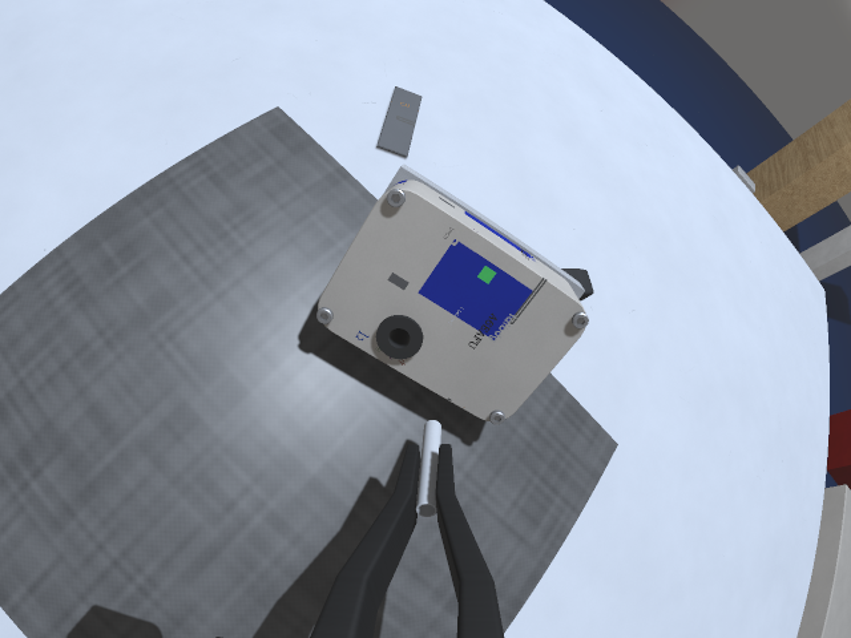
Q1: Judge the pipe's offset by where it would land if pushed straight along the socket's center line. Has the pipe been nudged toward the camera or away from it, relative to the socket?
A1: Away from it

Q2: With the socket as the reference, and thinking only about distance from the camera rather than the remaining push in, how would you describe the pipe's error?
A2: Further from the camera than the target

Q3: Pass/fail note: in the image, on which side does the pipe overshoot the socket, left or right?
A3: Right

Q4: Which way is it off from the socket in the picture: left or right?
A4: Right
